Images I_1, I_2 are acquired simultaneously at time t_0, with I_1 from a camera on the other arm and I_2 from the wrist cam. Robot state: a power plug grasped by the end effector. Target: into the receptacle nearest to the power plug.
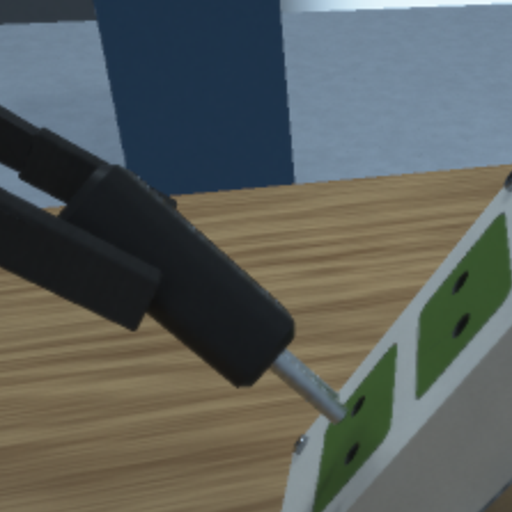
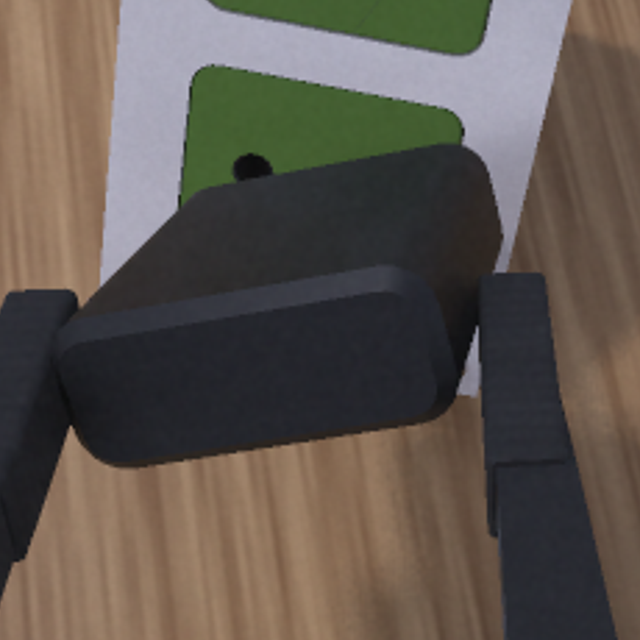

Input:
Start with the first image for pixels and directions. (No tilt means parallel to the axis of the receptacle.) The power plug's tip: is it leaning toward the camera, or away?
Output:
toward
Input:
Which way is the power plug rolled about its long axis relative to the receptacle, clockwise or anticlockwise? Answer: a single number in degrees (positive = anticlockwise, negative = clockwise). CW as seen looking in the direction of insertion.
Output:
25
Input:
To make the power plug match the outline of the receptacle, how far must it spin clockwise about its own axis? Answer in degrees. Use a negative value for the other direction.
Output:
25
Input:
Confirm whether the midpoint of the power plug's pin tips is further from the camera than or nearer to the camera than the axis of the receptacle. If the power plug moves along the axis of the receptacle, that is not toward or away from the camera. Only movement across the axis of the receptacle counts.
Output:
nearer
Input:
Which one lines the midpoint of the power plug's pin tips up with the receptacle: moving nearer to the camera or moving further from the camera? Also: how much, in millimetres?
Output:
further, 10.5 mm
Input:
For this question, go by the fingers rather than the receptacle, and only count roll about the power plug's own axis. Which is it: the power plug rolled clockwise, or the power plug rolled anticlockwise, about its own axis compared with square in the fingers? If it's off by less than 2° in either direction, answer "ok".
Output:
anticlockwise
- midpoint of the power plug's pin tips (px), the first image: (338,410)
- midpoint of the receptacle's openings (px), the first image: (354,429)
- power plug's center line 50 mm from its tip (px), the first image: (145,243)
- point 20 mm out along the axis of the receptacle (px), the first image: (278,383)
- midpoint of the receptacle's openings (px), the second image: (317,183)
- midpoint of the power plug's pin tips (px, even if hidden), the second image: (373,177)
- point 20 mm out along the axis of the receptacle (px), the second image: (298,251)
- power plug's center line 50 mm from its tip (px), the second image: (280,325)
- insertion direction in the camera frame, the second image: [-0.02, -0.48, 0.88]
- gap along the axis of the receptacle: 8.1 mm
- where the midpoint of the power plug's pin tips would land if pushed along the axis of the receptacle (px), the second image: (378,152)
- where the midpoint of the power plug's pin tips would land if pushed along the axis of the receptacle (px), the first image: (369,429)
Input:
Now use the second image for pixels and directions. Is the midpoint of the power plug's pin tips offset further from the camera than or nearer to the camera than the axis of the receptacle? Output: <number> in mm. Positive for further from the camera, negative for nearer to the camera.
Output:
-7.4
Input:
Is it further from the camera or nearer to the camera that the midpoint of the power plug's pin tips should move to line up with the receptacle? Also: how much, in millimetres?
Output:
further, 7.4 mm
